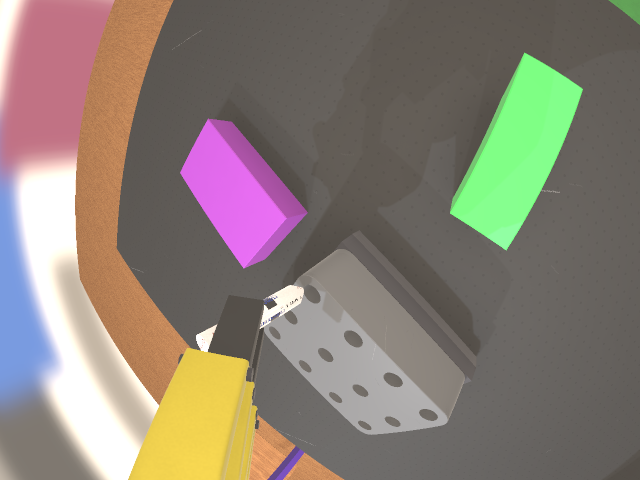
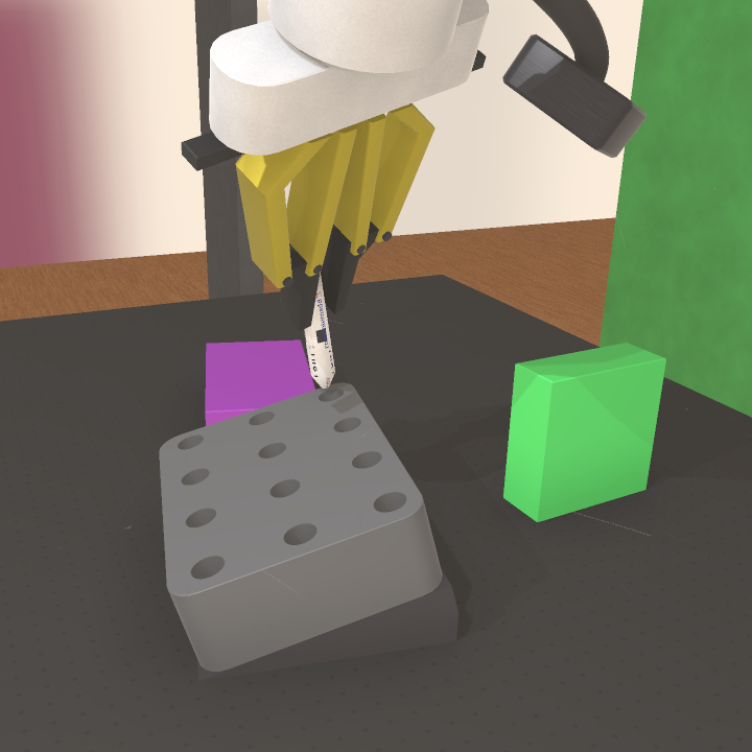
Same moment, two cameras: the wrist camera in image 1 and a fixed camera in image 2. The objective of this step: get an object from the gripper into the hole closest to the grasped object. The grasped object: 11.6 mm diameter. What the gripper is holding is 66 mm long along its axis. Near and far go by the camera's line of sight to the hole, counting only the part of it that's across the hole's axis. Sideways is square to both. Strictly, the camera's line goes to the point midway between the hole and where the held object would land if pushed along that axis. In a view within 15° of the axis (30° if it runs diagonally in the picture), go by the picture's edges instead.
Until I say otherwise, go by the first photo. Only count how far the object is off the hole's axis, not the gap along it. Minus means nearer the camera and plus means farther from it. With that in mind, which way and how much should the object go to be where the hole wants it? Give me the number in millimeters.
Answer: -1.6 mm

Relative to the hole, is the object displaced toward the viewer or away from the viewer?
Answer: Away from the viewer

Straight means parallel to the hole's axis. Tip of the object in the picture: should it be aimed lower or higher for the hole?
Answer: higher

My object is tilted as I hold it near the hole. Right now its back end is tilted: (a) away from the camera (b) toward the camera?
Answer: b

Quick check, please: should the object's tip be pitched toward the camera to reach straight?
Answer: Yes

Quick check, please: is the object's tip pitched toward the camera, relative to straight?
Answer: No

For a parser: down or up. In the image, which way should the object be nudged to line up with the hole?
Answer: down
